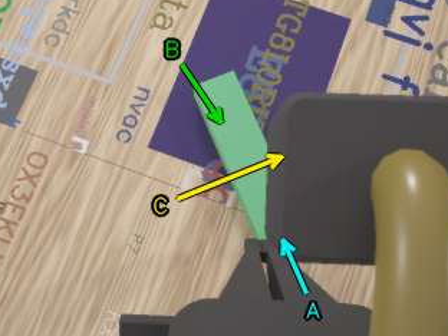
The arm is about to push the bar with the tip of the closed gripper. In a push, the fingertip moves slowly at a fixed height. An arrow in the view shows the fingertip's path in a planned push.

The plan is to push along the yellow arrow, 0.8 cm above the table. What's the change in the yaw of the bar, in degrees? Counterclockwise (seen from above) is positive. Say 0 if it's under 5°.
40
